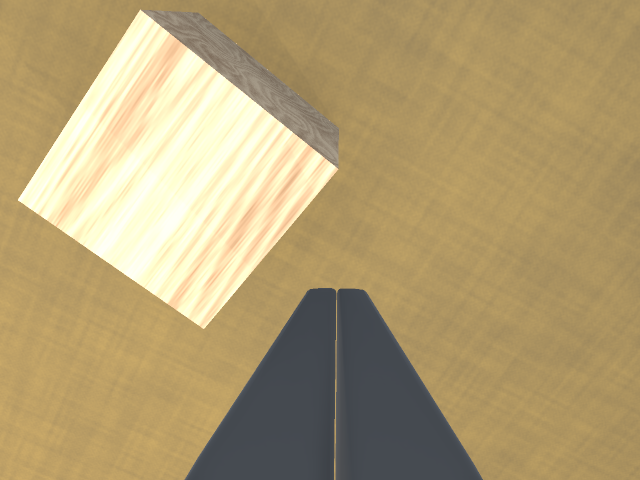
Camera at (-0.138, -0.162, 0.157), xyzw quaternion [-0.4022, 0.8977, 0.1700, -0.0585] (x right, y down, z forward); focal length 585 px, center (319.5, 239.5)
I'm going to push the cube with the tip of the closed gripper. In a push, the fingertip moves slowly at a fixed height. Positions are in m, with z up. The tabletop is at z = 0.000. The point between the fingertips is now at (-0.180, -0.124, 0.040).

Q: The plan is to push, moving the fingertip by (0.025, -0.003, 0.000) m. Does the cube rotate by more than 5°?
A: Yes

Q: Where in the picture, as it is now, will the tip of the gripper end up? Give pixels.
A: (268, 208)

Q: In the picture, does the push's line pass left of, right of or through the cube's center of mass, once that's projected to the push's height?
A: Right of it

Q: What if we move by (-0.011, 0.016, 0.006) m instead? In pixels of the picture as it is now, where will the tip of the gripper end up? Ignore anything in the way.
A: (316, 384)

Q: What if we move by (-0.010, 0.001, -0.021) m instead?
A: (360, 290)

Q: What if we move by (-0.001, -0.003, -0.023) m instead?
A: (348, 252)

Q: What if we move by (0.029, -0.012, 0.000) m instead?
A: (289, 165)

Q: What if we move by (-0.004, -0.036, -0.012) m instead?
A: (470, 192)

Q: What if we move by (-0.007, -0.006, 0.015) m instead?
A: (383, 336)
